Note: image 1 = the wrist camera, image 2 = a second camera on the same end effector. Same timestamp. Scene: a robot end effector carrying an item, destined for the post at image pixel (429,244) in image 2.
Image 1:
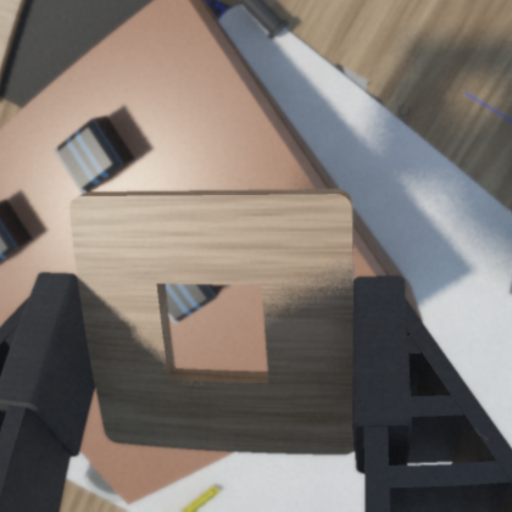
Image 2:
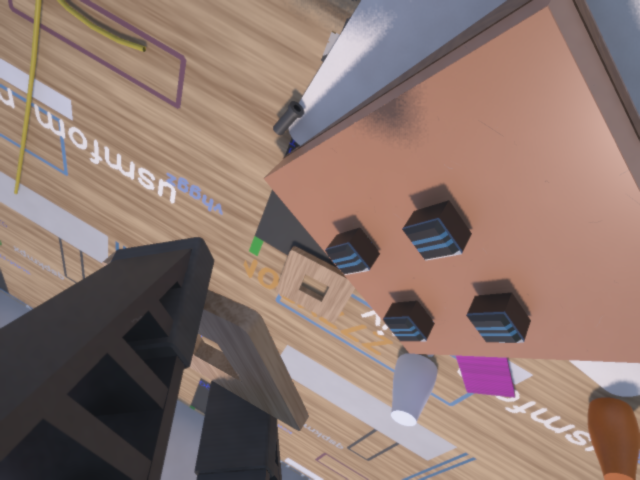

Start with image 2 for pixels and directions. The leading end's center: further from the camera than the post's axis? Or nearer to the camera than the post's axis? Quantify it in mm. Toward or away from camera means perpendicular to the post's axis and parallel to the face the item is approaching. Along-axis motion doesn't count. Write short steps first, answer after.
Image 2: leading end at (216, 336), post at (429, 244)
Image 1: leading end at (218, 324), post at (177, 292)
Let g be the gap along the axis, d the offset away from image 2's camera, and s the offset to the right in image 2
s ≈ -39.6 mm
In image 2 it looks 48.0 mm out along the axis: 0.75 g + 0.65 d + 0.1 s = 48.0
In image 1 it looks 9.5 mm across the axis (right is positive): -0.97 d + 0.23 s = 9.5
Solving: g = 85.9 mm, d = -19.2 mm
=> 19.2 mm nearer

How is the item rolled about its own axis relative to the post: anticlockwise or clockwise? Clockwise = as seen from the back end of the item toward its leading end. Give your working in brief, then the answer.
Across its leading end, its midline runs from (157, 306) to (290, 373)
Matched to the post, that would run from (184, 336) to (261, 336)
So it's rolled about 33° clockwise
=> Clockwise

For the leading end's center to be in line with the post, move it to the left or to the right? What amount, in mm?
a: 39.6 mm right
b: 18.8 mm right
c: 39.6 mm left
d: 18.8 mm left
a

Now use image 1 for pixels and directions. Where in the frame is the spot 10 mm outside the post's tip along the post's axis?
(168, 302)

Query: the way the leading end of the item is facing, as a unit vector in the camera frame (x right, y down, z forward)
[0.01, -0.18, 0.98]

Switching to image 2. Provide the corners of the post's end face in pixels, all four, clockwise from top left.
(406, 235), (434, 228), (453, 254), (424, 259)

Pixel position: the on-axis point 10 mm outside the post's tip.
(419, 261)

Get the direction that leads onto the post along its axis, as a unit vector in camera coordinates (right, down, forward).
[0.53, -0.66, 0.54]

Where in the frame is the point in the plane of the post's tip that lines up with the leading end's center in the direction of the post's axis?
(363, 160)

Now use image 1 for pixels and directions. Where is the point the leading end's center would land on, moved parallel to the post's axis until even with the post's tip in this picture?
(281, 216)

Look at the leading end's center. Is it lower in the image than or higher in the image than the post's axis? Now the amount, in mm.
25.7 mm higher

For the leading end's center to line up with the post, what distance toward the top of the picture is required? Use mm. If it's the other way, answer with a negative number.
-25.7
